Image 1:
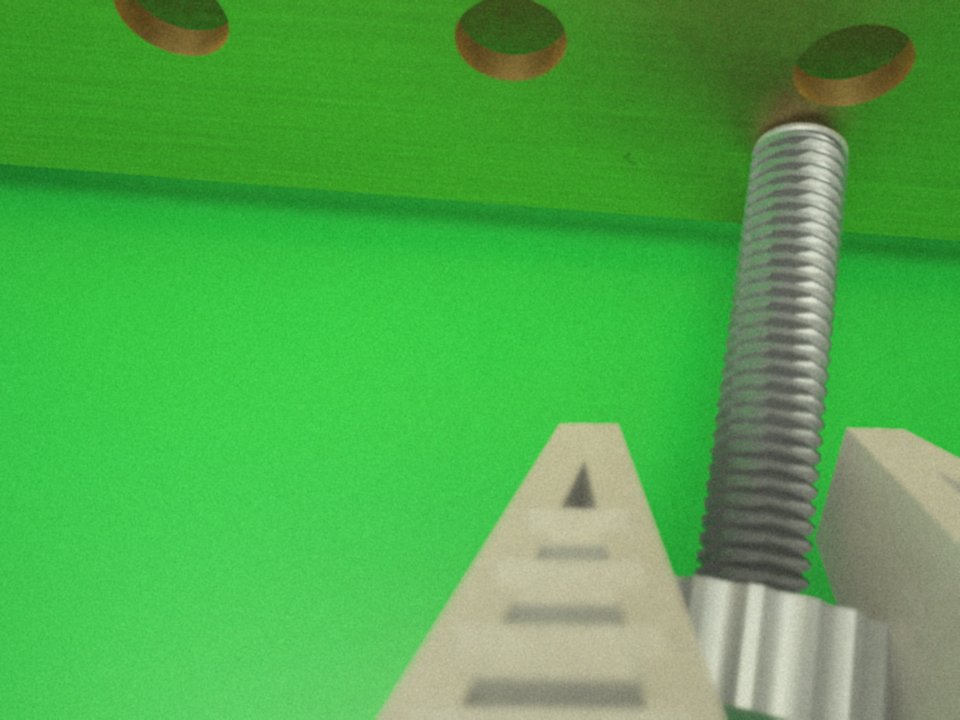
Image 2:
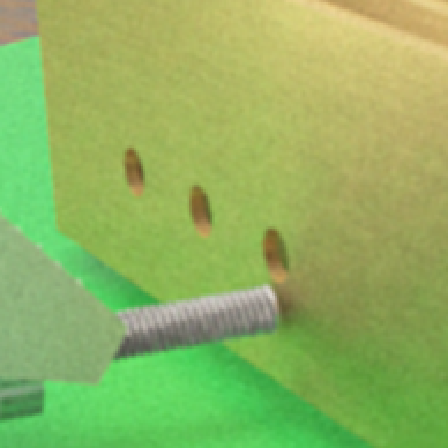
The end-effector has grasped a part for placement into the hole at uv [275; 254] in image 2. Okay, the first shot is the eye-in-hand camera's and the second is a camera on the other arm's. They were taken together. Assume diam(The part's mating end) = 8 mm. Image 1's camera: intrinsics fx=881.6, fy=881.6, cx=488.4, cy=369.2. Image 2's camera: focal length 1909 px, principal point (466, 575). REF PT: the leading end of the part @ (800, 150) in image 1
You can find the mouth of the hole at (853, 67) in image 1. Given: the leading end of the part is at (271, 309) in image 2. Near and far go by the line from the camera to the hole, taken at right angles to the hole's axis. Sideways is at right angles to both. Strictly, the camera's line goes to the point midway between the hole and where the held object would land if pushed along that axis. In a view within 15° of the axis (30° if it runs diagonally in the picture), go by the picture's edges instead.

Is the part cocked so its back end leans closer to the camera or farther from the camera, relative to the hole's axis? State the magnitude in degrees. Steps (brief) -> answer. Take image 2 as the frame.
Tip at (271, 309)
20 mm back along its center line: (150, 331)
If it were straight, that would be at (156, 333)
The difference has a component of 7.1 px farther from the camera
At about 2.46 px/mm, that's 7.1 / 2.46 = 2.9 mm
Its back end leans asin(2.9 / 20) = 8° that way, so its tip points closer to the camera
Answer: farther, 8°
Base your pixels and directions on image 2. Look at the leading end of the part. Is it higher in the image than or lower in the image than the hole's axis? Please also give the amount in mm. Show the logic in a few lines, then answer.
Tip at (271, 309), hole at (275, 254)
Gap along the axis ≈ 0.7 mm
Pushed straight in, it lands at (274, 308)
Its miss has a component of 53.1 px down in the image
Scale that way ≈ 6.38 px/mm
Offset = 53.1 / 6.38 = 8.3 mm
Answer: lower, 8.3 mm
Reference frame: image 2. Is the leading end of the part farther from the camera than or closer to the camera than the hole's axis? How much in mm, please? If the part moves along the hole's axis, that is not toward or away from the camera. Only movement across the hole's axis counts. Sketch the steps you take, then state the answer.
Image 2: tip at (271, 309), hole at (275, 254)
Image 1: tip at (800, 150), hole at (853, 67)
Let g be the gap along the axis, d the offset away from image 2's camera, and s the offset downward in image 2
s ≈ 8.3 mm
In image 2 it looks 2.4 mm out along the axis: 0.9 g + 0.44 d - 0.01 s = 2.4
In image 1 it looks -4.8 mm across the axis (right is positive): -1.0 d - 0.07 s = -4.8
Solving: g = 0.7 mm, d = 4.2 mm
Answer: farther, 4.2 mm
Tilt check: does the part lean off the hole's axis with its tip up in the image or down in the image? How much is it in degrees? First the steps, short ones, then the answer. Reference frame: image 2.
Tip at (271, 309)
20 mm back along its center line: (150, 331)
If it were straight, that would be at (156, 333)
The difference has a component of 3.1 px up in the image
At about 6.5 px/mm, that's 3.1 / 6.5 = 0.5 mm
Its back end leans asin(0.5 / 20) = 1° that way, so its tip points down in the image
Answer: down, 1°
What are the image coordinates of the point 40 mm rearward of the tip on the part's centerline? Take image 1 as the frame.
(745, 621)
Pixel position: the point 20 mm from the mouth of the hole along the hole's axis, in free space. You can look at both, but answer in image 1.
(878, 297)
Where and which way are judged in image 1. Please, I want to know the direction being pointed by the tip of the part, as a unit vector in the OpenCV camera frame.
[0.22, -0.90, 0.37]
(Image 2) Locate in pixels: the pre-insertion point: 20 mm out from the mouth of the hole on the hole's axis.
(159, 276)
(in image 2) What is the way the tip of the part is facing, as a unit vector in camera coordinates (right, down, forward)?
[0.90, -0.22, 0.37]
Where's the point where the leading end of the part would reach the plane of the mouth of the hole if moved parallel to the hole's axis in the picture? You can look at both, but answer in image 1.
(800, 144)
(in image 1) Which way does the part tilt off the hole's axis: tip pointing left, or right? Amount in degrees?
right, 8°
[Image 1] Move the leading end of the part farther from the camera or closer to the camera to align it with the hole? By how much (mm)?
closer, 8.2 mm
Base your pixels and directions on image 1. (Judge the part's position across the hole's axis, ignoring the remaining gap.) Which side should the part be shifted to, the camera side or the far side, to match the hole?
The camera side, 8.2 mm.
